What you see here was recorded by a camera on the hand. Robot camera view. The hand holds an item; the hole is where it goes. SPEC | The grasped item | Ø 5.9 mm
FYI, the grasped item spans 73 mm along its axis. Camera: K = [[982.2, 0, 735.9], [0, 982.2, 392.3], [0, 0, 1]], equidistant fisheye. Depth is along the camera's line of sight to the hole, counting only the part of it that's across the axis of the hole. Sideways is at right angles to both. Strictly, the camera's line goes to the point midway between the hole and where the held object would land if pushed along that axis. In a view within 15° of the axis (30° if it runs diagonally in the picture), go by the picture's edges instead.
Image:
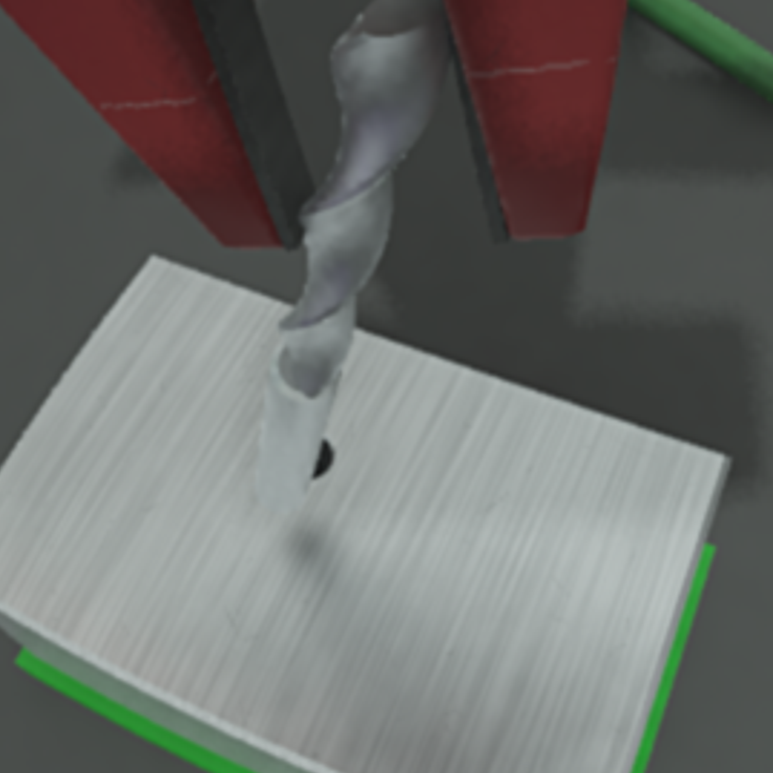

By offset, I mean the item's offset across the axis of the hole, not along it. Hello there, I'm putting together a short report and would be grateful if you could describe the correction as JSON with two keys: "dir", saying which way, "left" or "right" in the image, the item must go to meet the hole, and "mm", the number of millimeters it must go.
{"dir": "right", "mm": 4.3}
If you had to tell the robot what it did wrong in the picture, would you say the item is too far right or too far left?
I'd say it's too far left.
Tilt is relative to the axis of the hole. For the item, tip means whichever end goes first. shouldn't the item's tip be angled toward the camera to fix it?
yes
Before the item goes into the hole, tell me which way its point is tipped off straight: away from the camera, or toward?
Away
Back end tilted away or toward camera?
toward
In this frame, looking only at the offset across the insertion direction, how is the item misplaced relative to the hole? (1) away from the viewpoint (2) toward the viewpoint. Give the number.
2
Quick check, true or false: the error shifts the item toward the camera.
True
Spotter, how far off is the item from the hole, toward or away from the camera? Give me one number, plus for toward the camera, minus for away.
+6.8 mm
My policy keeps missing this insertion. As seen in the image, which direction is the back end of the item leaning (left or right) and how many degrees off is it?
Right, 11 degrees
